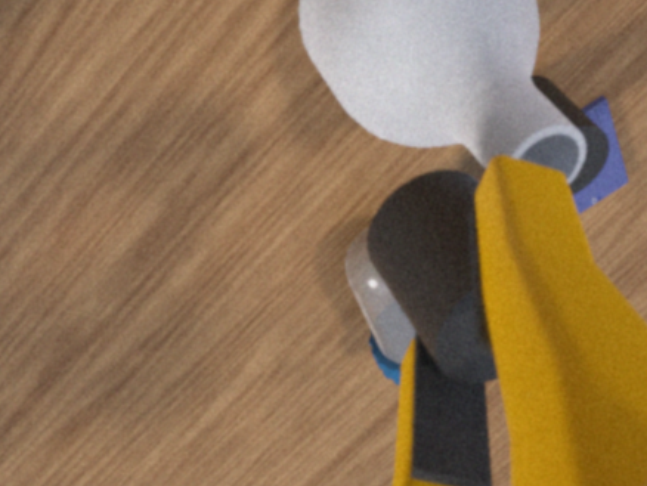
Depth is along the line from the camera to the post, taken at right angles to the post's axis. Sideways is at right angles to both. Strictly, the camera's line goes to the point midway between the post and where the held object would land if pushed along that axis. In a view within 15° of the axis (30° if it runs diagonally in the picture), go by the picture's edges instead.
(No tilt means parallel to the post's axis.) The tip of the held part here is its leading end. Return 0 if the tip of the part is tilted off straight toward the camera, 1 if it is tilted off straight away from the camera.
1
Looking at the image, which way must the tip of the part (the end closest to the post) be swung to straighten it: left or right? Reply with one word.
right
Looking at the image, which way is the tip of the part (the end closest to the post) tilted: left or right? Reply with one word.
left
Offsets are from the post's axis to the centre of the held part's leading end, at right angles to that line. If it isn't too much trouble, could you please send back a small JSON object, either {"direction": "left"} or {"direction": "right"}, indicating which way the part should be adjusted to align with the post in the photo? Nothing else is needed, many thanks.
{"direction": "right"}
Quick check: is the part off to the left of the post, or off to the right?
It's off to the left.
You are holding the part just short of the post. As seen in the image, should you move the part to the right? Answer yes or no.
Yes
